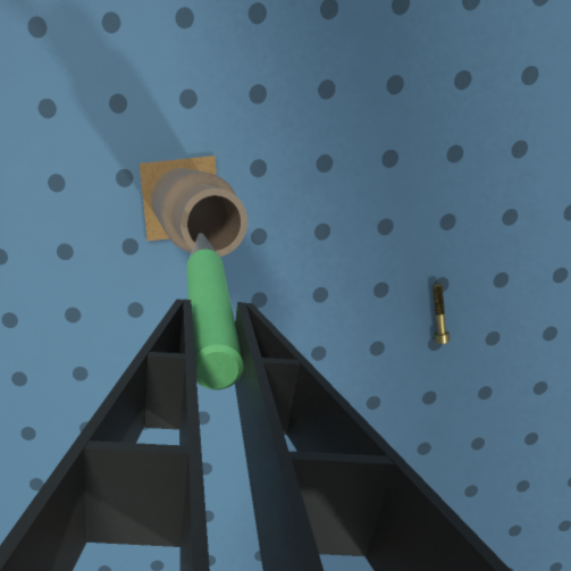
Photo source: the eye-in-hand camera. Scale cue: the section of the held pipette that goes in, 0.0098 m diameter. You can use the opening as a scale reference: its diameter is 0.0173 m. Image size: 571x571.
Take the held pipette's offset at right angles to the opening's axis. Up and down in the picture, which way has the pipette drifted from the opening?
Down
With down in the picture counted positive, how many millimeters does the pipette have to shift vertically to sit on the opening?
-3.6 mm
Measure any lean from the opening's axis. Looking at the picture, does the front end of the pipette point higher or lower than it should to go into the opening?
higher
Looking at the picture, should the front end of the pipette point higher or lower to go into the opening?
lower
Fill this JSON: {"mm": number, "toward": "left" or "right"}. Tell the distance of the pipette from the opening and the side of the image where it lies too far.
{"mm": 4.4, "toward": "left"}
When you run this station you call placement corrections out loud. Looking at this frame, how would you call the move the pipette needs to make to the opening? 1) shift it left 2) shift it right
2
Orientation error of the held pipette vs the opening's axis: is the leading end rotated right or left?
Right
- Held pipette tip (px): (201, 236)
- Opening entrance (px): (214, 223)
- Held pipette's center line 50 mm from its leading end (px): (208, 295)
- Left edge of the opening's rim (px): (187, 223)
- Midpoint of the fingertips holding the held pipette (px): (211, 329)
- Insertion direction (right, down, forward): [-0.07, -0.36, 0.93]
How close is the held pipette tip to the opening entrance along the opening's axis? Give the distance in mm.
Can't tell exactly from nearly end-on: about 0 to 16 mm. A look from the side would settle it.
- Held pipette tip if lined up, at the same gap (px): (215, 224)
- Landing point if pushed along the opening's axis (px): (200, 235)
